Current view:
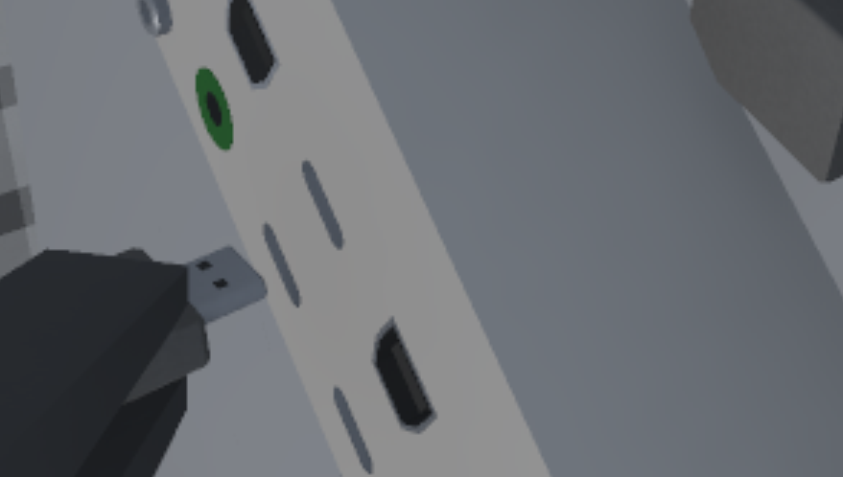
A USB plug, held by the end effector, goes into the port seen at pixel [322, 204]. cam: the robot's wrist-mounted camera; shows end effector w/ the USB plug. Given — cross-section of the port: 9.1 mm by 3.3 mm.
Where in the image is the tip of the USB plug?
[248, 270]
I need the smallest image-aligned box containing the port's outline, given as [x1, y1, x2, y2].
[302, 160, 343, 249]
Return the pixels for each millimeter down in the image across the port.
10.8
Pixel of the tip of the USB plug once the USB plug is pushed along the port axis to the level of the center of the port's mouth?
[293, 253]
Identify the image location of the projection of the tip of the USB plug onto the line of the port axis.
[275, 222]
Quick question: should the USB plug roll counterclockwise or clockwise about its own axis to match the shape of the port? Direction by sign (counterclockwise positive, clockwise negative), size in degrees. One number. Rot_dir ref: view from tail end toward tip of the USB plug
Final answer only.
-40
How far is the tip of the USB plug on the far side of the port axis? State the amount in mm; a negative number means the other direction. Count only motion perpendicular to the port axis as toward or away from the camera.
12
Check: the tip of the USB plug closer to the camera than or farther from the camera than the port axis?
Farther
